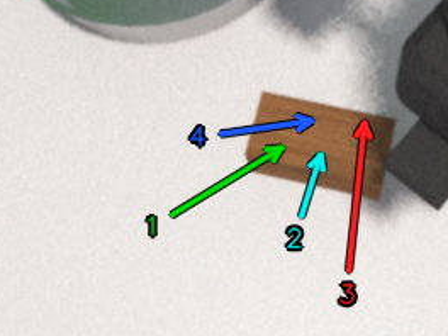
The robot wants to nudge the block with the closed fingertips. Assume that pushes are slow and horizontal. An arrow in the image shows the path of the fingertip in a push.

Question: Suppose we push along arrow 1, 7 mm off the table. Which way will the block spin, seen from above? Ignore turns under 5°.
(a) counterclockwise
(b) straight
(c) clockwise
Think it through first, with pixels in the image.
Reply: The push goes from (172, 214) to (281, 148).
In the image, it goes mostly right.
The center of mass is at (321, 146).
The push's line passes above the center of mass.
Pushing right, above the center of mass, turns it clockwise.
Answer: c
